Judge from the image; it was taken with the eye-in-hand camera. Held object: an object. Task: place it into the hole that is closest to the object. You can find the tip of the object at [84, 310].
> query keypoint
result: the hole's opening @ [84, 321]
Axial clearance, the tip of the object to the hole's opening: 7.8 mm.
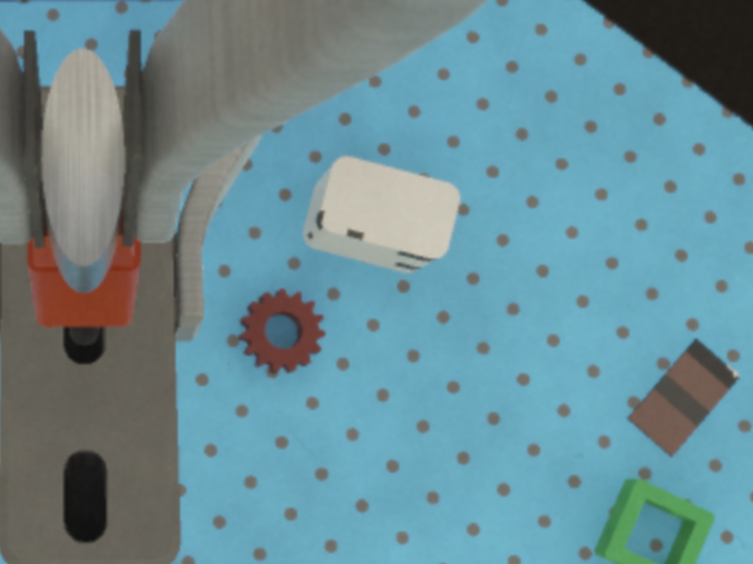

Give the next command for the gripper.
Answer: It's lined up and straight, so guide it straight in.
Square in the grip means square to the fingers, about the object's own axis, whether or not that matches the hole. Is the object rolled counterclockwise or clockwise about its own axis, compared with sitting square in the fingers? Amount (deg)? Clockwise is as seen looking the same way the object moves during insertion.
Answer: 0 degrees
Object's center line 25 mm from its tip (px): [83, 268]
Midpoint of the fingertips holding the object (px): [83, 193]
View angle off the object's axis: 18 degrees
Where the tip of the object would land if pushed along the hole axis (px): [84, 321]
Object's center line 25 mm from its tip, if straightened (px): [83, 268]
